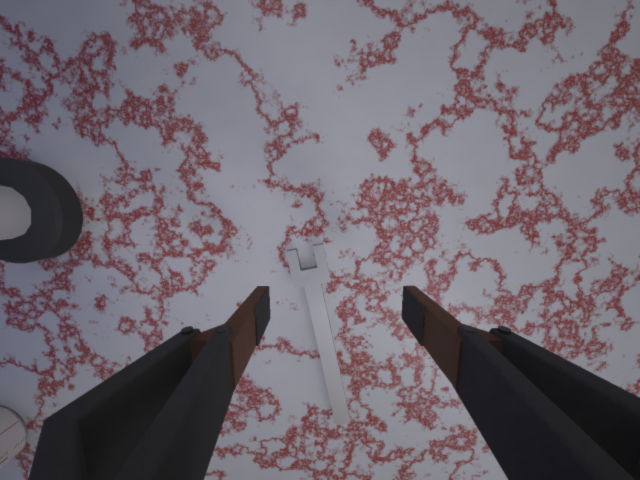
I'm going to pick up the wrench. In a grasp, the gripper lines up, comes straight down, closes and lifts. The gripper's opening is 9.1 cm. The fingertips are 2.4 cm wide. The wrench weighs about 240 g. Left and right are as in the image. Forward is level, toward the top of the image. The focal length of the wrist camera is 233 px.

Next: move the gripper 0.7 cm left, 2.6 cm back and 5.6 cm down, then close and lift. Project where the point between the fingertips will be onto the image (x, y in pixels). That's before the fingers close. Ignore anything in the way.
(324, 303)

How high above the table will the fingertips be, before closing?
0.6 cm

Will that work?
Yes
